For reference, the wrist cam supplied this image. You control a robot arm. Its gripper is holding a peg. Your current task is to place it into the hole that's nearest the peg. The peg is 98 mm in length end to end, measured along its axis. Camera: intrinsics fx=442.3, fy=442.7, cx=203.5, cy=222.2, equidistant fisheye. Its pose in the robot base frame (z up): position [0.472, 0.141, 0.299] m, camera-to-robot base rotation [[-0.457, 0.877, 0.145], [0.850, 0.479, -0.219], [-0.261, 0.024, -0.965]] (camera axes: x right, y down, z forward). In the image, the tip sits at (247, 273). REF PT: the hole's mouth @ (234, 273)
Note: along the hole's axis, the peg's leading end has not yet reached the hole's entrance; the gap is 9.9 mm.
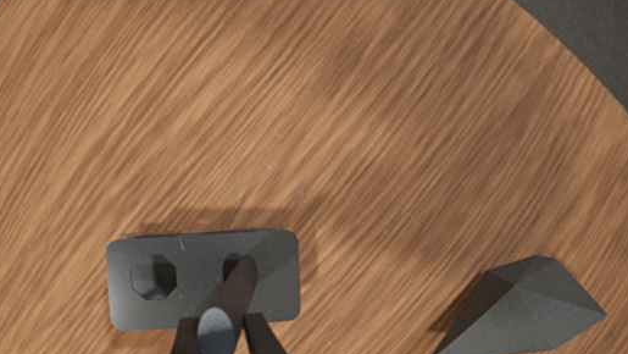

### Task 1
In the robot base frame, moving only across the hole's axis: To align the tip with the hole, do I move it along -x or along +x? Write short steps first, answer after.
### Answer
Move right ≈ -5.3 mm, along [-0.46, 0.85, -0.27]
Move toward the bottom of the picture ≈ 1.0 mm, along [0.88, 0.48, 0.02]
x: -5.3 × -0.46 + 1.0 × 0.88 = 3.3 mm
Answer: +x

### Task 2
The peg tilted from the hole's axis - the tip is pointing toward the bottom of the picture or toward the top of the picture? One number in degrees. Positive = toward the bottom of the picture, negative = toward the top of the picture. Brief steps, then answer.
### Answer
Tip at (247, 273)
50 mm back along its center line: (236, 298)
If it were straight, that would be at (261, 290)
The difference has a component of 8.0 px toward the bottom of the picture
At about 2.72 px/mm, that's 8.0 / 2.72 = 2.9 mm
Its back end leans asin(2.9 / 50) = 3° that way, so its tip points toward the top of the picture
Answer: -3

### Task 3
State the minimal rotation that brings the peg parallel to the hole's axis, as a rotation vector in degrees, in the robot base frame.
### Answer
[-8, -8, 1]

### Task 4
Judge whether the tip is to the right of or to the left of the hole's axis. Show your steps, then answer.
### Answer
Tip at (247, 273), hole at (234, 273)
Gap along the axis ≈ 9.9 mm
Pushed straight in, it lands at (245, 271)
Its miss has a component of 10.8 px right
Scale that way ≈ 2.01 px/mm
Offset = 10.8 / 2.01 = 5.4 mm
Answer: right

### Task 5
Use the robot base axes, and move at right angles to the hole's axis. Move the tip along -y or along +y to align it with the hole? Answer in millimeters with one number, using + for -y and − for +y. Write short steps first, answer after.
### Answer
Move right ≈ -5.3 mm, along [-0.46, 0.85, -0.27]
Move toward the bottom of the picture ≈ 1.0 mm, along [0.88, 0.48, 0.02]
y: -5.3 × 0.85 + 1.0 × 0.48 = -4.0 mm
Answer: 4.0

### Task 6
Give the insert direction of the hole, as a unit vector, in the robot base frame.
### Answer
[0.14, -0.23, -0.96]

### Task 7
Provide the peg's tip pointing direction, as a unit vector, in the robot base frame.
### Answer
[0.00, -0.10, -1.00]

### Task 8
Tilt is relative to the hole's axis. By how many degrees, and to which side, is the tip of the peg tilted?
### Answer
11° to the right

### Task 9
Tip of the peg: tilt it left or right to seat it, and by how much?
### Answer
Left by 11°

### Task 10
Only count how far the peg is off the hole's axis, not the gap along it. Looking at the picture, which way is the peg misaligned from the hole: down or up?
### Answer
Up

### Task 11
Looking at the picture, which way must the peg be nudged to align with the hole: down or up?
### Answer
Down
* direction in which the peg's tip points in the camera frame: [0.18, -0.07, 0.98]
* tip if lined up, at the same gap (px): (236, 275)
